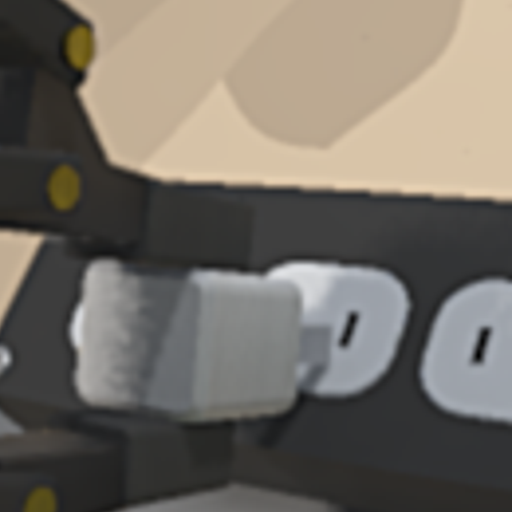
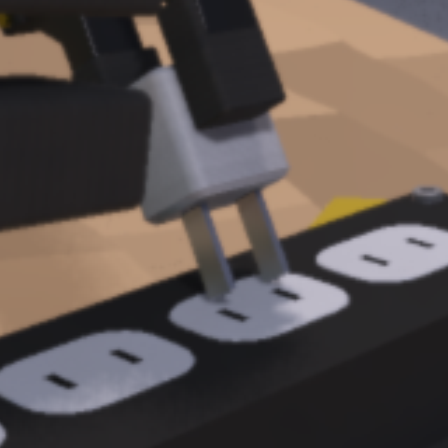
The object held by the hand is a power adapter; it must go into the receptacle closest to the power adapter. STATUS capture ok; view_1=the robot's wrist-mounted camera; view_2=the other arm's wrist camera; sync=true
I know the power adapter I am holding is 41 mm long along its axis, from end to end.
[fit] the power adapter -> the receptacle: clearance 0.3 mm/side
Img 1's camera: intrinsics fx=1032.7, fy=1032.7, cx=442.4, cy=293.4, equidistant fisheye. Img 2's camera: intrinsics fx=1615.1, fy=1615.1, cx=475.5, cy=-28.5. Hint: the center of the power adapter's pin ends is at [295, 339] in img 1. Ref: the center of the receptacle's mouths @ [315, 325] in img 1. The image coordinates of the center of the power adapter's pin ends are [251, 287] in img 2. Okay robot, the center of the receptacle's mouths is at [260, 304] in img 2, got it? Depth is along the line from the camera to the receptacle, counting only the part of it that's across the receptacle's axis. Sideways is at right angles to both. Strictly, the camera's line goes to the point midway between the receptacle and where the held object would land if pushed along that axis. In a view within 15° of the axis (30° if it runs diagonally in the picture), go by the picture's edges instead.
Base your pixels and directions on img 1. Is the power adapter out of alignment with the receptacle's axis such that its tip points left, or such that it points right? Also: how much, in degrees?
24° right

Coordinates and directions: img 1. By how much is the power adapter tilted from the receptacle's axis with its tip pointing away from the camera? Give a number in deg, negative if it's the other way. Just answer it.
19

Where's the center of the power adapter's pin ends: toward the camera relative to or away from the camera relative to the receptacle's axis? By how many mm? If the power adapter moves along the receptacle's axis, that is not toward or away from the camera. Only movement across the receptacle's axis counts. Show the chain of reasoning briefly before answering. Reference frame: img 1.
Img 1: tip at [295, 339], receptacle at [315, 325]
Img 2: tip at [251, 287], receptacle at [260, 304]
Let g be the gap along the axis, d the offset away from img 1's camera, and s the offset to the right in img 1
s ≈ -4.0 mm
In img 1 it looks -0.1 mm out along the axis: 0.62 g + 0.78 d + 0.01 s = -0.1
In img 2 it looks 3.1 mm out along the axis: 0.93 g + 0.01 d - 0.36 s = 3.1
Solving: g = 1.8 mm, d = -1.5 mm
So: 1.5 mm toward

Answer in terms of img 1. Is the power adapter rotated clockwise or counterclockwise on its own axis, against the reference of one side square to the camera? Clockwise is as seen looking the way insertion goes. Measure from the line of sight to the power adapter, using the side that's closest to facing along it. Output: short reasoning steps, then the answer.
Across its tip, its midline runs from [293, 358] to [297, 320]
Square to the camera, that would run from [295, 358] to [295, 320]
So it's rolled about 6° clockwise
So: clockwise
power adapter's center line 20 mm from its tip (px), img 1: [226, 339]
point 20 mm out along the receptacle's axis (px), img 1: [269, 258]
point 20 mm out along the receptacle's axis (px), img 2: [257, 196]
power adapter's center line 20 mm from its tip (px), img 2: [214, 182]
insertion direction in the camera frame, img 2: [0.00, 0.98, 0.17]
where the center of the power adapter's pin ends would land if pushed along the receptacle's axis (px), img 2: [251, 296]
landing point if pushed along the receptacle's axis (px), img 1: [299, 345]

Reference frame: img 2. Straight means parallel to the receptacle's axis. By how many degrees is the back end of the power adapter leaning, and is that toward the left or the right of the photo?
18°, toward the left.
